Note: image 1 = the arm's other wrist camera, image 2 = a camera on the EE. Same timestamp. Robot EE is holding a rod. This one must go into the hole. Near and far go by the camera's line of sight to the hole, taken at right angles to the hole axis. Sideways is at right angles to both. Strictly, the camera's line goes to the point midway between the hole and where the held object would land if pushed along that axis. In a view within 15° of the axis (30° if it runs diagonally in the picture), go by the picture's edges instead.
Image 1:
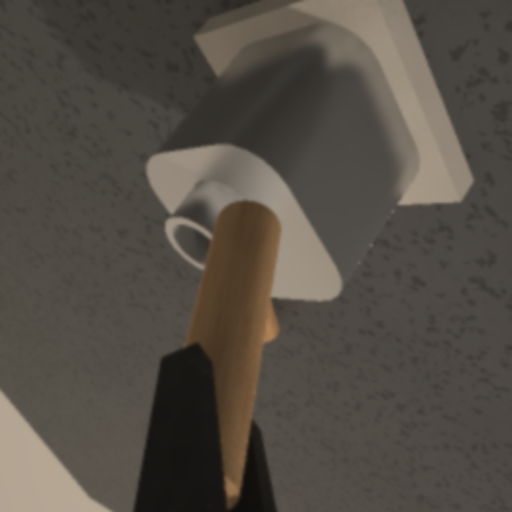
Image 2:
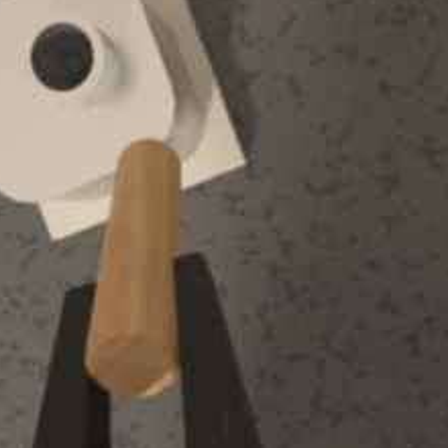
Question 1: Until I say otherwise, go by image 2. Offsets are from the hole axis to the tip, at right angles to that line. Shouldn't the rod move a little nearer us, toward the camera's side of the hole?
No
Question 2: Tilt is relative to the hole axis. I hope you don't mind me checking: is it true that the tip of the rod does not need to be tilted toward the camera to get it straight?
No
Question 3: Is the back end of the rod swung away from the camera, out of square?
No
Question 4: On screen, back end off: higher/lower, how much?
Lower, 21°
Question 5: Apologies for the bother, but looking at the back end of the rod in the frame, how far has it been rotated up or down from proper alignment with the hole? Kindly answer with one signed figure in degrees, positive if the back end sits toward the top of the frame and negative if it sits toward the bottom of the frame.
-21°
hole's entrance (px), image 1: [197, 246]
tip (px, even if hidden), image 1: [248, 225]
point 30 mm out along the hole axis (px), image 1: [119, 349]
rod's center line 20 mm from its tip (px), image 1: [233, 298]
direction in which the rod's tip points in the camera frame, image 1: [0.14, -0.78, 0.61]
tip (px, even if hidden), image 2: [149, 166]
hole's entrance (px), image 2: [62, 57]
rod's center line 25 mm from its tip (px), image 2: [144, 231]
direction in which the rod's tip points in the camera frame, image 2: [0.02, -0.57, 0.82]
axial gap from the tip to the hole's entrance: 4.1 mm
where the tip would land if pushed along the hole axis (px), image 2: [154, 167]
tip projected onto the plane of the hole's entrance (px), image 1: [260, 209]
